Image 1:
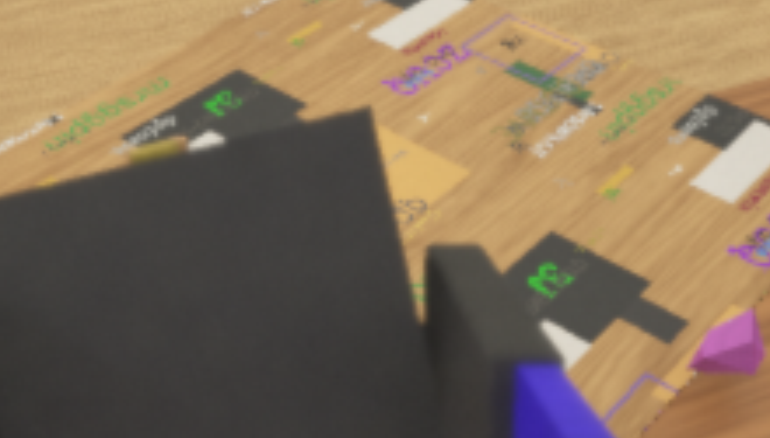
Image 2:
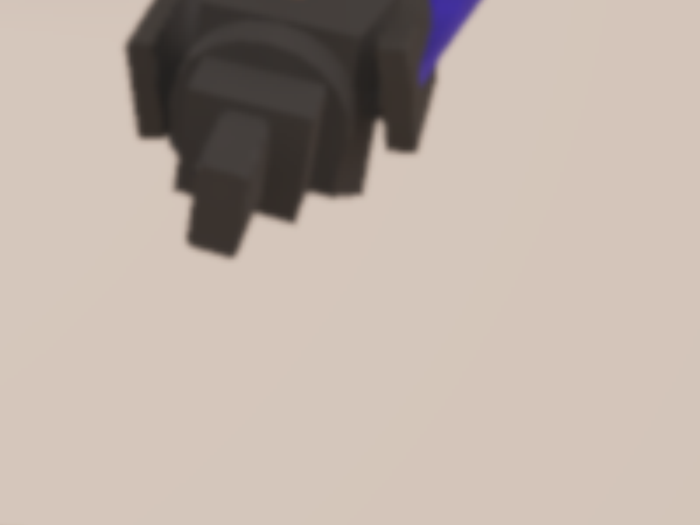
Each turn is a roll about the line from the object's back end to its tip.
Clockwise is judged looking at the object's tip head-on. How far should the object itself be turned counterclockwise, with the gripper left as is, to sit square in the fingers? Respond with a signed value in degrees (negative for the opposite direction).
14
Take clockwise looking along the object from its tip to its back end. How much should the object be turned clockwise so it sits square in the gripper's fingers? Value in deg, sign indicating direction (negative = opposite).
-14
